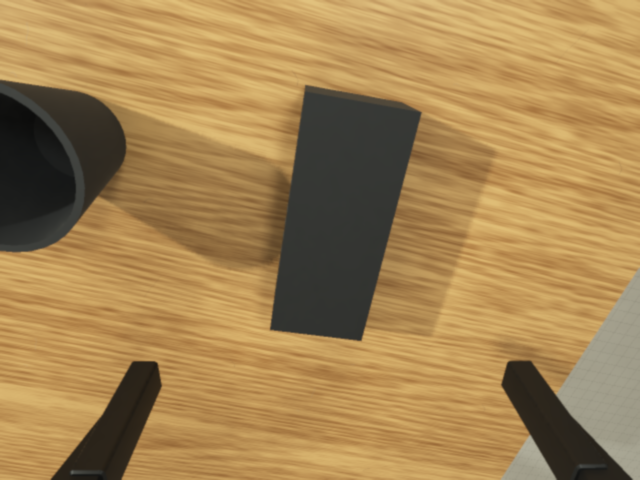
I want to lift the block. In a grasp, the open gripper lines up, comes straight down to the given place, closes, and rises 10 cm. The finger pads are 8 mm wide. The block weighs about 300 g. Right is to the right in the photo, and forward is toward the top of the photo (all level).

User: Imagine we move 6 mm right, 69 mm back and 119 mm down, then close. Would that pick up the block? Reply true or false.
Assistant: false
